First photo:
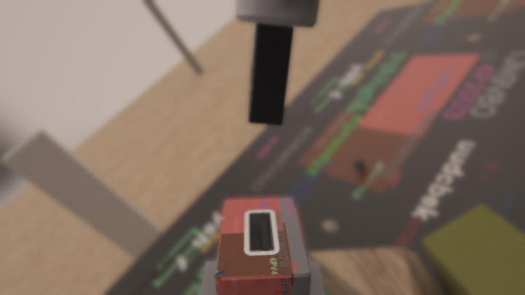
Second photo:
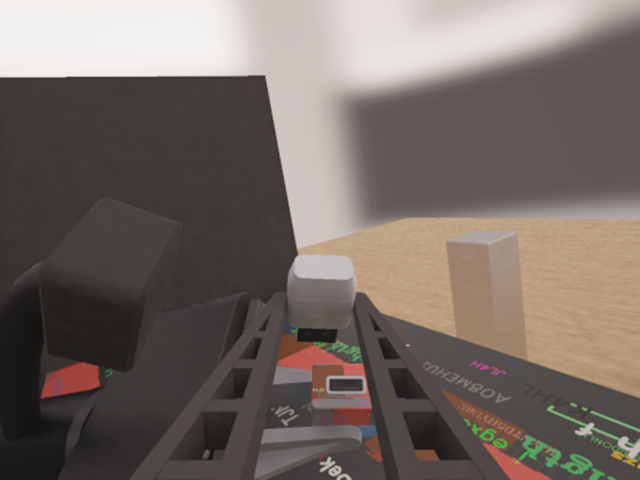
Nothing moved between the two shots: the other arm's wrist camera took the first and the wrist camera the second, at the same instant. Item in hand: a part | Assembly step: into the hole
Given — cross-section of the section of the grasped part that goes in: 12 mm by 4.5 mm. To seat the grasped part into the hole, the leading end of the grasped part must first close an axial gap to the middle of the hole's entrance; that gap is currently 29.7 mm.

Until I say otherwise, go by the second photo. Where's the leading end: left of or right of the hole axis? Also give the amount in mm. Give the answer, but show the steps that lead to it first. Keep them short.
Leading end at (316, 336), hole at (346, 384)
Gap along the axis ≈ 29.7 mm
Pushed straight in, it lands at (316, 385)
Its miss has a component of 29.1 px left
Scale that way ≈ 2.75 px/mm
Offset = 29.1 / 2.75 = 10.6 mm
Answer: Left, 10.6 mm
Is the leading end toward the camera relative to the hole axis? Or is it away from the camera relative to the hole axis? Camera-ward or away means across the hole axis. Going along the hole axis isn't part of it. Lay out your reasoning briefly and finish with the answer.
The second photo: leading end at (316, 336), hole at (346, 384)
The first photo: leading end at (263, 113), hole at (260, 230)
Let g be the gap along the axis, d the offset away from the second photo's camera, and s the offset to the right in the second photo
s ≈ -10.6 mm
In the second photo it looks 13.0 mm out along the axis: 0.49 g + 0.87 d + 0.06 s = 13.0
In the first photo it looks 16.2 mm out along the axis: 0.77 g + 0.02 d + 0.63 s = 16.2
Solving: g = 29.7 mm, d = -1.1 mm
Answer: Toward
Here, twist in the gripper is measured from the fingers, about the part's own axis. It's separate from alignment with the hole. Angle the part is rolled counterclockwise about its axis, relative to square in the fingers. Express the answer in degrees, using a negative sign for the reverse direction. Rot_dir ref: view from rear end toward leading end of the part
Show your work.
Across its leading end, its midline runs from (297, 335) to (335, 336)
Square in the fingers, that would run from (297, 335) to (335, 336)
So it's rolled about 0°
Answer: 0
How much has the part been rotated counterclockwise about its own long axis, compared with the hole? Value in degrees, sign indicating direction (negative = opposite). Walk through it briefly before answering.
Across its leading end, its midline runs from (297, 335) to (335, 336)
Matched to the hole, that would run from (297, 335) to (335, 336)
So it's rolled about 0°
Answer: 0
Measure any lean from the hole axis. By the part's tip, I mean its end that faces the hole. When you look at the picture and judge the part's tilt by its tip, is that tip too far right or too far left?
The tip is too far left.
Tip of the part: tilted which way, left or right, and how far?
4° to the left
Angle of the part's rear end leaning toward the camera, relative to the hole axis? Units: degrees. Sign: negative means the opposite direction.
+6
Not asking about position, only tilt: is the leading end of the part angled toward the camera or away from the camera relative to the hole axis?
Away
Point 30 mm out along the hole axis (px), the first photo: (257, 92)
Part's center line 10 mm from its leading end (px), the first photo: (270, 40)
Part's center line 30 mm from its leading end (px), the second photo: (322, 276)
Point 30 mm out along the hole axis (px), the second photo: (350, 334)
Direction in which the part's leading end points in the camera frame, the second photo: [-0.06, 0.70, 0.72]
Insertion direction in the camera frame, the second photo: [0.00, 0.77, 0.64]
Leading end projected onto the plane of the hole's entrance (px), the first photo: (265, 268)
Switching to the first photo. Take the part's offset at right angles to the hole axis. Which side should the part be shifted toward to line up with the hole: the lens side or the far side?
the far side
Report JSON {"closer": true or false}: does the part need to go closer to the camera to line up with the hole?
{"closer": false}
